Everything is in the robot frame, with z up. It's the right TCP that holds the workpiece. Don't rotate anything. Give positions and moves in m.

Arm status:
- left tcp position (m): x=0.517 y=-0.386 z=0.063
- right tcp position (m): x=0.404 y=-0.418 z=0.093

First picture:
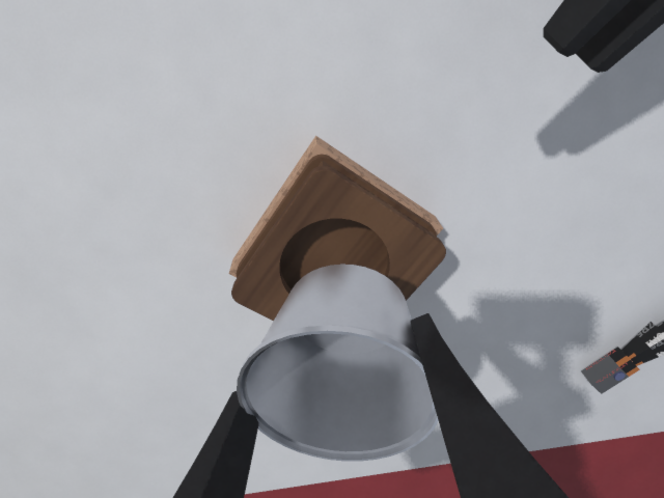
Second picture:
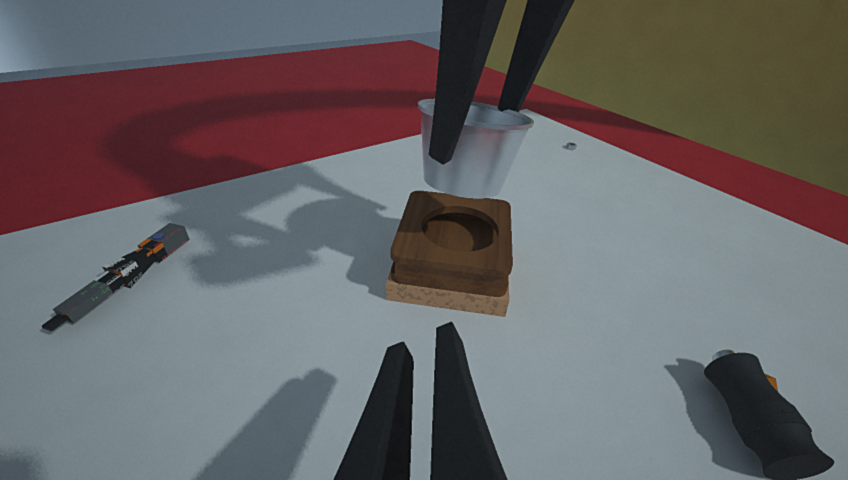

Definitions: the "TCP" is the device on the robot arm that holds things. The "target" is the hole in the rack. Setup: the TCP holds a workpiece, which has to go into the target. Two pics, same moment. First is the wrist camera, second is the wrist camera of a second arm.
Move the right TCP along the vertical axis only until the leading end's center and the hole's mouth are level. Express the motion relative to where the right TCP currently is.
x=0.000 y=0.000 z=-0.033
